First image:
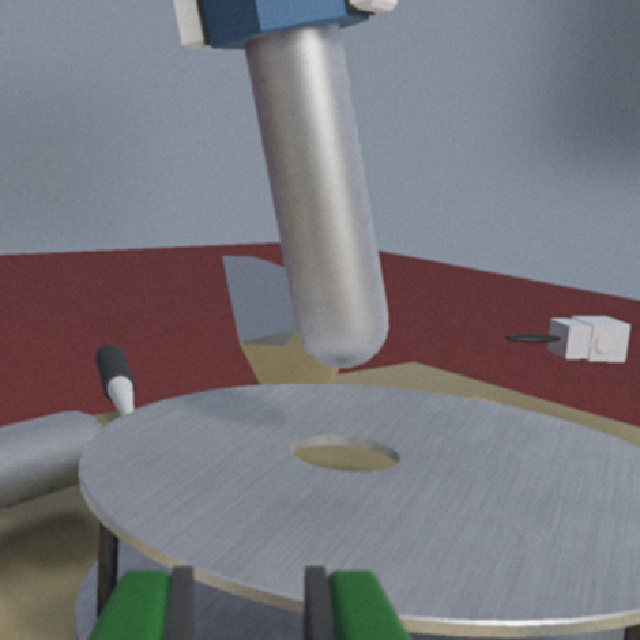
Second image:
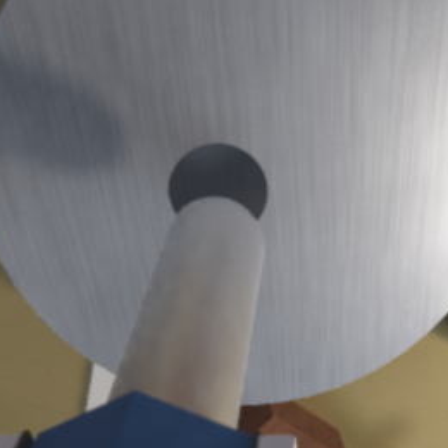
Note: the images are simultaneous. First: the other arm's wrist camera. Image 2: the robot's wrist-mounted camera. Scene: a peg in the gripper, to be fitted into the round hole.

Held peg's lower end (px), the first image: (349, 365)
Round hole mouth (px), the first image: (345, 452)
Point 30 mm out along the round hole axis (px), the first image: (355, 340)
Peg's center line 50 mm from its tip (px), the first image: (315, 171)
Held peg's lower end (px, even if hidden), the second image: (222, 222)
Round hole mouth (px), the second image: (219, 193)
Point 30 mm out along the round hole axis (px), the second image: (231, 241)
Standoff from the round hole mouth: 22.8 mm
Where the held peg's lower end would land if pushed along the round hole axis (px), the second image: (213, 187)
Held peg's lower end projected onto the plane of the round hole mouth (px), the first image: (342, 449)

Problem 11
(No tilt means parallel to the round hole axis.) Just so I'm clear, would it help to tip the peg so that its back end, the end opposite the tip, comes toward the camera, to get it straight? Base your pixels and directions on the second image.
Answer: Yes

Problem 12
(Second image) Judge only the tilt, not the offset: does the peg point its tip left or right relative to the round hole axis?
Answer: Right

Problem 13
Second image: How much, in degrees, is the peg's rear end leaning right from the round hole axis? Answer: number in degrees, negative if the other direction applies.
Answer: -14

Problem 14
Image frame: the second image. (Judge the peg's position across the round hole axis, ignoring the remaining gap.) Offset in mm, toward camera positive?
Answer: 2.0 mm

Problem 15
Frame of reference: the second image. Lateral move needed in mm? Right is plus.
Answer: 1.0 mm

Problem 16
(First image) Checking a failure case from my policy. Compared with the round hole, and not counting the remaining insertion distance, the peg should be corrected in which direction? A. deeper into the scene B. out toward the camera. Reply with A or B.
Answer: B
